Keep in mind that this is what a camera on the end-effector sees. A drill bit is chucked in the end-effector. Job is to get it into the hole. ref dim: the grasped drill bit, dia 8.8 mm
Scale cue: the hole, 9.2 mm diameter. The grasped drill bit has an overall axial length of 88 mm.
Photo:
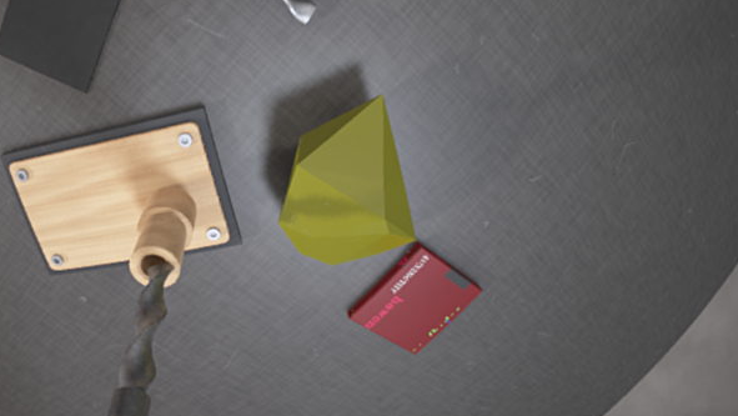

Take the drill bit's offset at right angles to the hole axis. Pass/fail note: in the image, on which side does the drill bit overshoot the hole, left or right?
Right

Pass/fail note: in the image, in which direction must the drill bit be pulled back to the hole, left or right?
Left

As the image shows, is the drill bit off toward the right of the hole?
Yes

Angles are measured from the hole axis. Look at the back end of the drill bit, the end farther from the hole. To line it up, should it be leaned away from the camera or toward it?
Toward it

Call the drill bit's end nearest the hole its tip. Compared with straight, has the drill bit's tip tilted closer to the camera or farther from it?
Closer to the camera.

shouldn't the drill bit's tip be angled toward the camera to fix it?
no
